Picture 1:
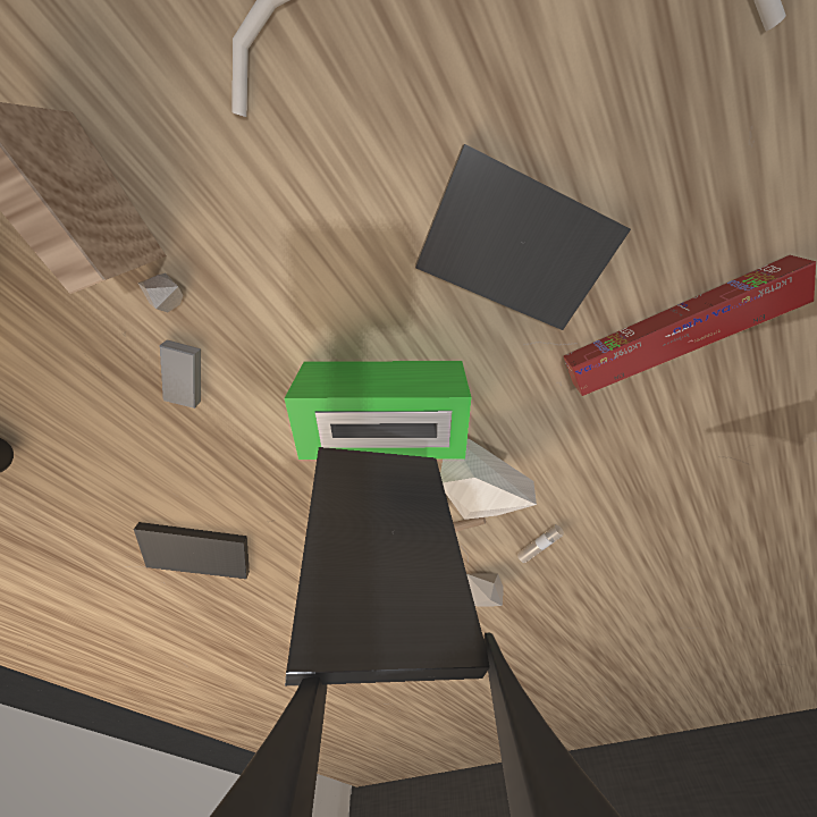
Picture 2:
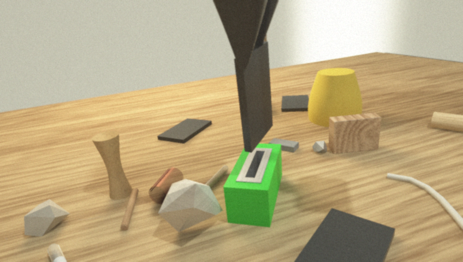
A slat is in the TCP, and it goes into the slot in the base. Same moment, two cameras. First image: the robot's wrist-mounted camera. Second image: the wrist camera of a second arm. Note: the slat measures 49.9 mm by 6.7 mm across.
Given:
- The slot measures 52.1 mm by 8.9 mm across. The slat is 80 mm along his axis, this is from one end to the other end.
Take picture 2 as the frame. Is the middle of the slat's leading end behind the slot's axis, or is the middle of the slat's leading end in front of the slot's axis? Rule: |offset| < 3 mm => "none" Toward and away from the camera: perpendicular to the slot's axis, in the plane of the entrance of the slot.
none
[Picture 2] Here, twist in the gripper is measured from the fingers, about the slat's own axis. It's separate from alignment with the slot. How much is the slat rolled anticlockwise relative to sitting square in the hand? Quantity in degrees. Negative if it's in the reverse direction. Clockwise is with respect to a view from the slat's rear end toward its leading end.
-13
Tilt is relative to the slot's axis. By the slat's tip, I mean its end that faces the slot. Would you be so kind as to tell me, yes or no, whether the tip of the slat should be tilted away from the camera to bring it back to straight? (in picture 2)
No
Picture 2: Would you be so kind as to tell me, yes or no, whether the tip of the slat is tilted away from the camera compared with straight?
Yes
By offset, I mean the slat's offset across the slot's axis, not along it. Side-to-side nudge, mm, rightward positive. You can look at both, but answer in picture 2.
-5.3 mm
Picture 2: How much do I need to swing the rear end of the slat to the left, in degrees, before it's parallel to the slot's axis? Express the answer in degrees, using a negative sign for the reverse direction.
-1
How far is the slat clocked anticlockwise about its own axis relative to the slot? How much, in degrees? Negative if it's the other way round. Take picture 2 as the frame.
-13
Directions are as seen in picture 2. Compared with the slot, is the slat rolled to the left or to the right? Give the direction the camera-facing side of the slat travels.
left
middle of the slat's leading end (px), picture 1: [377, 458]
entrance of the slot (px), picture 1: [384, 430]
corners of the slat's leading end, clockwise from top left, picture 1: [318, 446], [436, 457], [432, 468], [317, 459]
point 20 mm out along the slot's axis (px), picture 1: [381, 458]
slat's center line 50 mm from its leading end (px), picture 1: [384, 564]
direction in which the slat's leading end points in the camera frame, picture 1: [-0.11, -0.55, 0.83]
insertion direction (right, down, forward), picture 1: [0.01, -0.56, 0.83]
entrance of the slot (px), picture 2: [255, 163]
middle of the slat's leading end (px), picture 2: [259, 137]
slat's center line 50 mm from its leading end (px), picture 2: [255, 86]
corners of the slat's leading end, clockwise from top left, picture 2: [266, 124], [272, 125], [251, 153], [244, 151]
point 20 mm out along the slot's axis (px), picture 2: [254, 143]
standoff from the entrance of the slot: 25.9 mm
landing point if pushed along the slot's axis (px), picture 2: [261, 162]
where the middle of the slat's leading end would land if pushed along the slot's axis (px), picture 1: [382, 422]
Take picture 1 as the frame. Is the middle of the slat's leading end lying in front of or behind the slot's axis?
in front
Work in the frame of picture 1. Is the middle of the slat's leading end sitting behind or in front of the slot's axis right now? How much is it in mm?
in front, 5.1 mm
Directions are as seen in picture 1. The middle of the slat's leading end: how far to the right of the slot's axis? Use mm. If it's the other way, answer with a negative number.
-1.5
